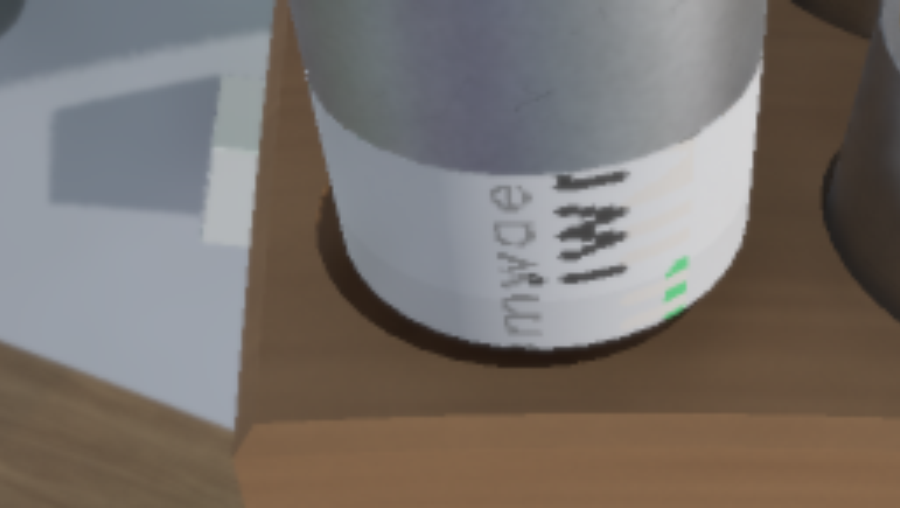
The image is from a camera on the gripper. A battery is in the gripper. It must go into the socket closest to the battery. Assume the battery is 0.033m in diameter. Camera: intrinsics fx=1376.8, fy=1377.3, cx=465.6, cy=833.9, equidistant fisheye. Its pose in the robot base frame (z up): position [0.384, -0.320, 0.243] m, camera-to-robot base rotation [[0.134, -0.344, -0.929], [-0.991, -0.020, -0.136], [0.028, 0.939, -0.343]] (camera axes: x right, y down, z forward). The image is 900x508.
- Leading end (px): x=543, y=201
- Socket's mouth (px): x=519, y=215
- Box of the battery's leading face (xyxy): [343, 79, 746, 350]
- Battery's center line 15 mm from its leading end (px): x=534, y=60
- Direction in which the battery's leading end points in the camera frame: [0.09, 0.34, 0.94]
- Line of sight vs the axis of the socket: 45.9 degrees
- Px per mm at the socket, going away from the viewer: 7.9
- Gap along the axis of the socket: 4.8 mm
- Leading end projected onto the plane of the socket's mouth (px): x=541, y=241
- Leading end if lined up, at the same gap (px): x=520, y=175
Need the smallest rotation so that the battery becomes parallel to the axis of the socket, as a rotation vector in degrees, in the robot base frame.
[0, 0, -5]
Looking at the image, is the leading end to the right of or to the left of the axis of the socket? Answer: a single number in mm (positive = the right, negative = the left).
2.0
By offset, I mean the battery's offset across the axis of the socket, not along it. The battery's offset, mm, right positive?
2.0 mm
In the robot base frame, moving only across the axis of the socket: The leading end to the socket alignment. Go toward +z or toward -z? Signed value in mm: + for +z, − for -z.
-3.2
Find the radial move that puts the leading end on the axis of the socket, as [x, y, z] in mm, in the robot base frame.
[-0.2, 1.7, -3.2]
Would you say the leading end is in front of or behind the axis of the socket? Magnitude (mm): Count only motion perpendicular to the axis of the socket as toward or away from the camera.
In front, 3.0 mm
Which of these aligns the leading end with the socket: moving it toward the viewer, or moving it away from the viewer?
Away
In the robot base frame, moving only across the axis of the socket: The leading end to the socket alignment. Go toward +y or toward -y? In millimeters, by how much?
+y, 1.7 mm
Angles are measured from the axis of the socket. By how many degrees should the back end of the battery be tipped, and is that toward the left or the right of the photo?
4.9°, toward the right.
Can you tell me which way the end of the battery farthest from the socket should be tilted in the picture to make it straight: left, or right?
Right
